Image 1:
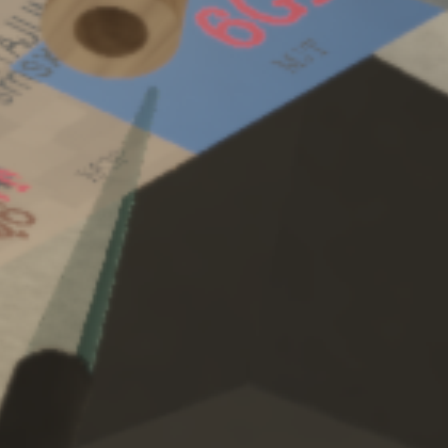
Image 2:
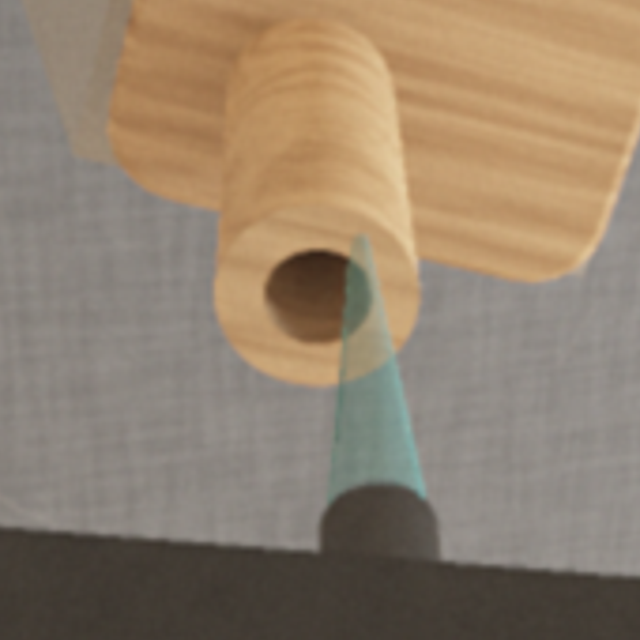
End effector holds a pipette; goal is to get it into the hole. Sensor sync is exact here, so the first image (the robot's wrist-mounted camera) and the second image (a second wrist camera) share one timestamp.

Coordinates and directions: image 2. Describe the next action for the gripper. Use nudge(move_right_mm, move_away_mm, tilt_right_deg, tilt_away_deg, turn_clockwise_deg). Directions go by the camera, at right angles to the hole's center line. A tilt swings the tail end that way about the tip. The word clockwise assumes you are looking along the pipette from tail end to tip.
nudge(-3.2, 6.1, 0, -6, 0)
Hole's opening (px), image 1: (110, 32)
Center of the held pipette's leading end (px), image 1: (154, 90)
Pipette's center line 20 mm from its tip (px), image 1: (96, 253)
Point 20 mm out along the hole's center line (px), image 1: (70, 194)
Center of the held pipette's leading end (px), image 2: (359, 241)
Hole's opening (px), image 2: (318, 297)
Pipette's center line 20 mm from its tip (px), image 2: (370, 406)
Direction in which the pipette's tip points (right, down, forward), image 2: [-0.16, -0.57, 0.80]
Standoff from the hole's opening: 3.6 mm
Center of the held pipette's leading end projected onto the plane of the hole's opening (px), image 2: (358, 220)
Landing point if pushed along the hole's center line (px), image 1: (159, 63)
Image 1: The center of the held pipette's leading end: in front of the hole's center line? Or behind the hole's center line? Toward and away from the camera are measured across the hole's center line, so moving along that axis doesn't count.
Behind
